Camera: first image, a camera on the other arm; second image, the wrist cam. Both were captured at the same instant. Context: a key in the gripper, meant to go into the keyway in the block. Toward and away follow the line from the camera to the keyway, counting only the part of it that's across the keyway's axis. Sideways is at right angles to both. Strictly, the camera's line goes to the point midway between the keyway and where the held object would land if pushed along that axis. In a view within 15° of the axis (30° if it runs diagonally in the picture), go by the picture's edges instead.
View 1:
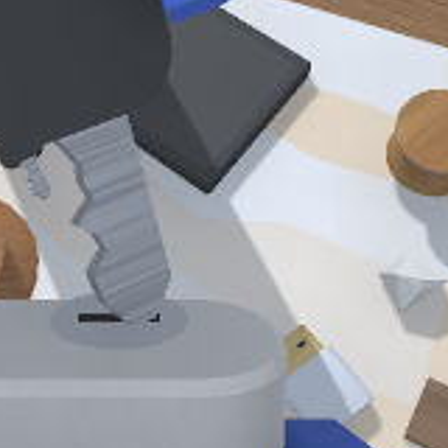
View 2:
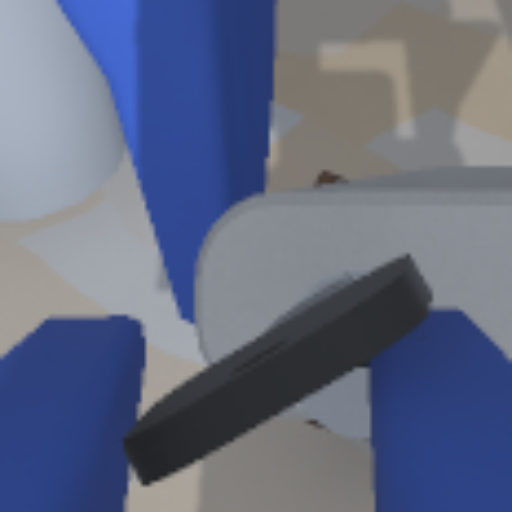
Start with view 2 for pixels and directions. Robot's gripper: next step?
Swing the key's tail end 6° up in the image and 14° away from the camera, pivoting on its leading end. Twist it 29° clockwise, as seen from its tail end. Move the key 5.2 mm down in the image. Then guide it straight in.

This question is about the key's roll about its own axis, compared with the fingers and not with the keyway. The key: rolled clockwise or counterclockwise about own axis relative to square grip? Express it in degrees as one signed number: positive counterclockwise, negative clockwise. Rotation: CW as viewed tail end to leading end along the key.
29
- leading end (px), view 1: [140, 319]
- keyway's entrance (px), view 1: [118, 318]
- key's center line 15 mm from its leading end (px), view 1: [95, 168]
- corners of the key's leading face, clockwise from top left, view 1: [124, 322], [145, 312], [155, 317], [134, 327]
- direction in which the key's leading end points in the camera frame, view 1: [0.26, 0.93, 0.27]
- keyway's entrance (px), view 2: [359, 354]
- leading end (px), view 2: [326, 300]
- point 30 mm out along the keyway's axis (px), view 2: [206, 436]
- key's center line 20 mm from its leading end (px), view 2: [299, 338]
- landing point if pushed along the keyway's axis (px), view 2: [334, 296]
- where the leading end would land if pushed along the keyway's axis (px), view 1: [140, 339]

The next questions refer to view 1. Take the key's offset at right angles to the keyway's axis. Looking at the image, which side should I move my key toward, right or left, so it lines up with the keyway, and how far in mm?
Left, 2.0 mm

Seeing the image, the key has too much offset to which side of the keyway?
The right
